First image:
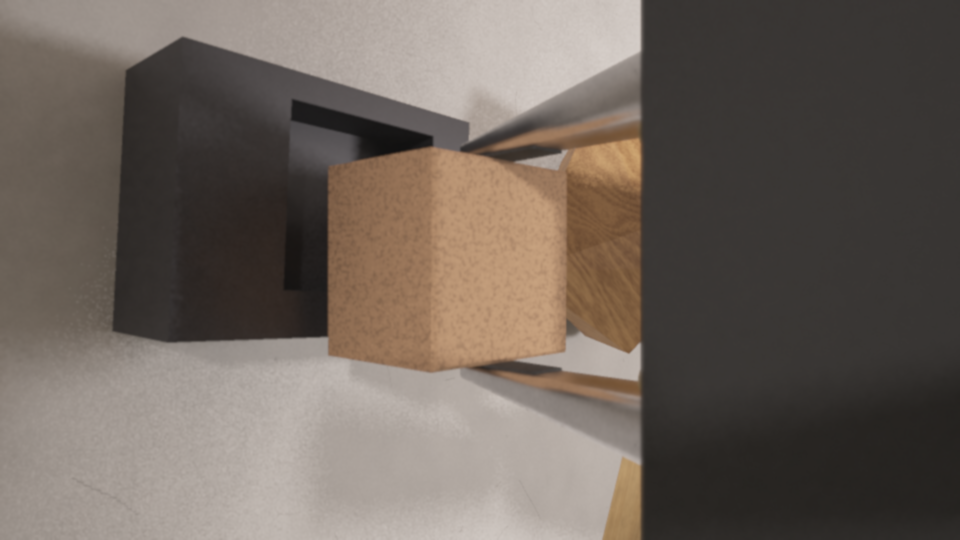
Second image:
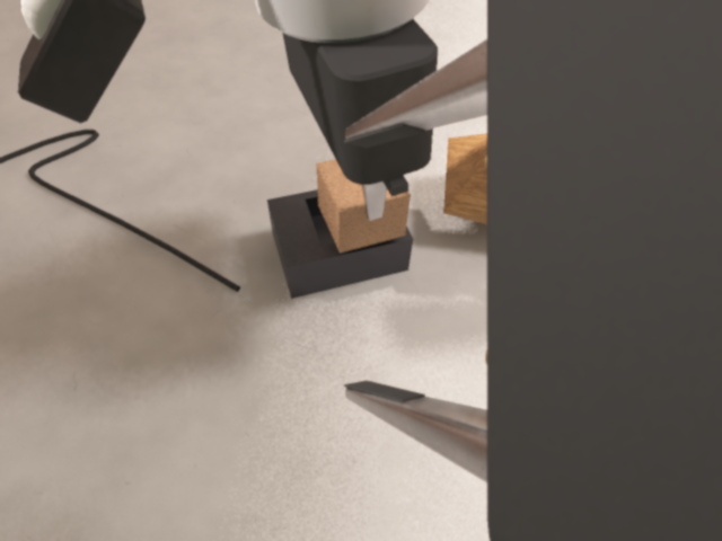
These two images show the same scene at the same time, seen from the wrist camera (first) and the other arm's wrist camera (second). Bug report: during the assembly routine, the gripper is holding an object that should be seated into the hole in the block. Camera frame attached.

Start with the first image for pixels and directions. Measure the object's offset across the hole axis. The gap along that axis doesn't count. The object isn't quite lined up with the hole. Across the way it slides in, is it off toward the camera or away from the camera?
away

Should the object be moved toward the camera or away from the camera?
toward the camera

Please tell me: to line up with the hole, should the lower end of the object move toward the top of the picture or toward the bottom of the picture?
up
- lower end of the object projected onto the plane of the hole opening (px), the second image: (360, 227)
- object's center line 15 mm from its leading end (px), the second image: (361, 203)
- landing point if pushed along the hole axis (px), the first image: (384, 261)
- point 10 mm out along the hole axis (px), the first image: (391, 202)
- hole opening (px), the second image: (344, 214)
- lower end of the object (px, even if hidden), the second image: (360, 220)
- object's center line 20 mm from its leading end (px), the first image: (456, 261)
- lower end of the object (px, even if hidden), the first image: (399, 261)
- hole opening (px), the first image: (366, 205)
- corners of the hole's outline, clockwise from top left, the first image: (291, 98), (433, 135), (427, 294), (283, 290)
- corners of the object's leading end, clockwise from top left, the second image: (320, 206), (379, 192), (403, 235), (340, 252)

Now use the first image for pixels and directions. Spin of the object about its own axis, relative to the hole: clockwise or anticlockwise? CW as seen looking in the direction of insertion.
anticlockwise

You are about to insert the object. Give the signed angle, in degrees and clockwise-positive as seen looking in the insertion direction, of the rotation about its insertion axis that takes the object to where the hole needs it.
+3°

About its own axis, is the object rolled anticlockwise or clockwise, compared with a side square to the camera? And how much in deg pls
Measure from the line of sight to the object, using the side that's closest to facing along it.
1 degree clockwise
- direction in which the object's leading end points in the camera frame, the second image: [-0.02, 0.62, 0.79]
